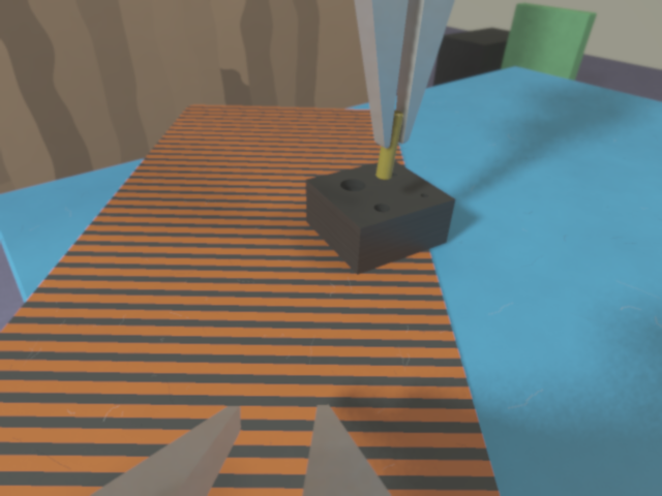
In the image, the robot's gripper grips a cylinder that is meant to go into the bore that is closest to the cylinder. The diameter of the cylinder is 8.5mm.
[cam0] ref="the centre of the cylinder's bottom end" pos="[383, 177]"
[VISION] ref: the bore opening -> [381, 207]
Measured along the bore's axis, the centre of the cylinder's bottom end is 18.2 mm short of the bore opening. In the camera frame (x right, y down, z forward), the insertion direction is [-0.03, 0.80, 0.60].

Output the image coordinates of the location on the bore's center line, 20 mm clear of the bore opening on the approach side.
[385, 176]
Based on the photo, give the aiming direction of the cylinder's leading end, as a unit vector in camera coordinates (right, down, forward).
[-0.12, 0.83, 0.54]
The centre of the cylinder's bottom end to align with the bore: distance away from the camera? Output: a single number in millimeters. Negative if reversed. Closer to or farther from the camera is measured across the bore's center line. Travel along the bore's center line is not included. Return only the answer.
-1.7
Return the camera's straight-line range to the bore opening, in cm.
25.4 cm
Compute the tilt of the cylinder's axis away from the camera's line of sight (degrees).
68
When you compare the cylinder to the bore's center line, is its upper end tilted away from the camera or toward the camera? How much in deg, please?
4° away
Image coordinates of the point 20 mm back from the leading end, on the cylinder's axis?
[389, 142]
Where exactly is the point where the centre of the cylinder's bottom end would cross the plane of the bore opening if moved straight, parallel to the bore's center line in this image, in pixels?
[380, 206]
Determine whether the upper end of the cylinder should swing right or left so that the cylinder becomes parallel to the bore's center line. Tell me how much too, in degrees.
4° left
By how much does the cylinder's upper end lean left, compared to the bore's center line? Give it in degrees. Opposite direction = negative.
-4
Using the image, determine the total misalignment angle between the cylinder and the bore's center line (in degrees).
6
